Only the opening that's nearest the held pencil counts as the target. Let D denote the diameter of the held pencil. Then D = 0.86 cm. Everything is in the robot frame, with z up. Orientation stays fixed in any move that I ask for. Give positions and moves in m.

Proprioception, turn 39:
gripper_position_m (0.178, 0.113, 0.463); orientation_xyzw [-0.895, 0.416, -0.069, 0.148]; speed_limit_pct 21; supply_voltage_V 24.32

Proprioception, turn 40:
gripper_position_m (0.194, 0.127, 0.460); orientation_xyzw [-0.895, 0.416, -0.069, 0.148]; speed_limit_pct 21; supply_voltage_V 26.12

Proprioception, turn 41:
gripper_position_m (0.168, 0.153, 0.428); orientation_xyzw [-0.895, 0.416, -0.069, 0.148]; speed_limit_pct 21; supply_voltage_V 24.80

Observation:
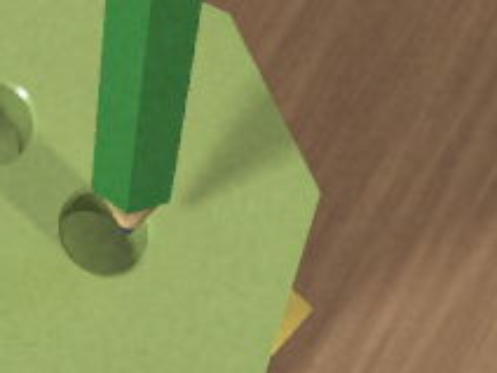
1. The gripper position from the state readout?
(0.168, 0.153, 0.428)

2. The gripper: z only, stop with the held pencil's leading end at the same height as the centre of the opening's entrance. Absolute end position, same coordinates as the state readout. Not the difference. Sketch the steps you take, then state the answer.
Now at (0.168, 0.153, 0.428)
Move by (0.000, 0.000, -0.006)
x: 0.168 + 0.000 = 0.168
y: 0.153 + 0.000 = 0.153
z: 0.428 - 0.006 = 0.422
Answer: (0.168, 0.153, 0.422)

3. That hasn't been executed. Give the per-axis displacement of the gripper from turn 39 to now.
(-0.010, 0.040, -0.035)
